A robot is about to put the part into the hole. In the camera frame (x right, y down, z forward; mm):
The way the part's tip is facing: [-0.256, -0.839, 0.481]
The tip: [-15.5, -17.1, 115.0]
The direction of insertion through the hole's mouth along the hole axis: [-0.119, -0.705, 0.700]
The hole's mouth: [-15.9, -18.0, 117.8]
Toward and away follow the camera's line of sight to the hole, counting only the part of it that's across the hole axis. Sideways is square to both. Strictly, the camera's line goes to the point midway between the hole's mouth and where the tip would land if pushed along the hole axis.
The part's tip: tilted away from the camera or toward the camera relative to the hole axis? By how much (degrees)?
toward, 14 deg

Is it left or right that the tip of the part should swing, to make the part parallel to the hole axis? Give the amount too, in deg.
right, 9 deg

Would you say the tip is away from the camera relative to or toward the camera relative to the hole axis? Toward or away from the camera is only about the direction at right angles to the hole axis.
toward
